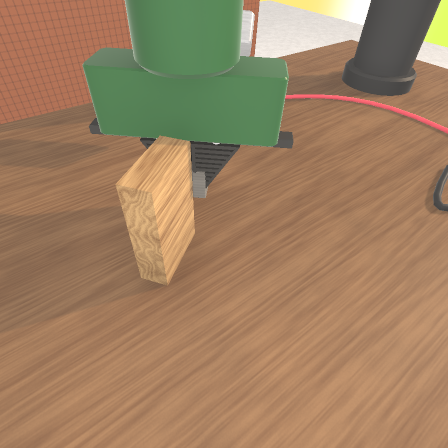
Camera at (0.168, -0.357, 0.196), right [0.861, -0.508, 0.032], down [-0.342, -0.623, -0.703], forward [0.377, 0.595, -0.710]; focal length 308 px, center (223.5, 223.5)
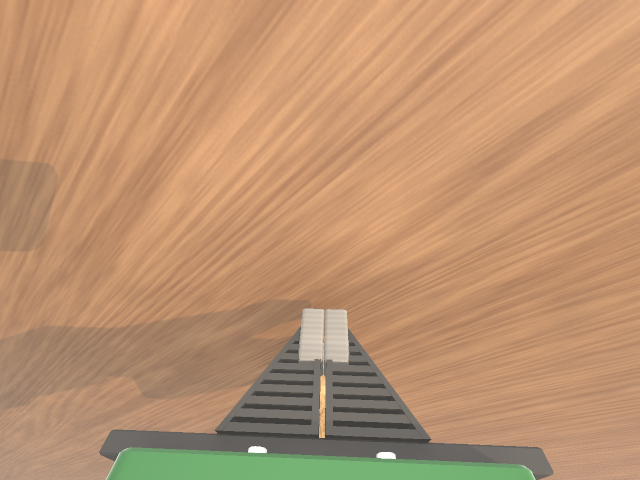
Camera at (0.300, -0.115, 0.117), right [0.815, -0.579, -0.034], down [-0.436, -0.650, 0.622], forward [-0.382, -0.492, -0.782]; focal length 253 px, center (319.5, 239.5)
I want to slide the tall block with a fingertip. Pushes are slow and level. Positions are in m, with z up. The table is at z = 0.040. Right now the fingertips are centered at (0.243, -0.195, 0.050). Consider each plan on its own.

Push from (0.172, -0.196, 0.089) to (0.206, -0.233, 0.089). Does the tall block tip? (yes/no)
yes

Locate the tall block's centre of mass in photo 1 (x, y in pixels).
(164, 214)

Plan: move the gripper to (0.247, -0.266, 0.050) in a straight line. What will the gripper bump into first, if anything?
The tall block

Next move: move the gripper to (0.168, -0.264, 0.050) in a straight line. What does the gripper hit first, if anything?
The tall block
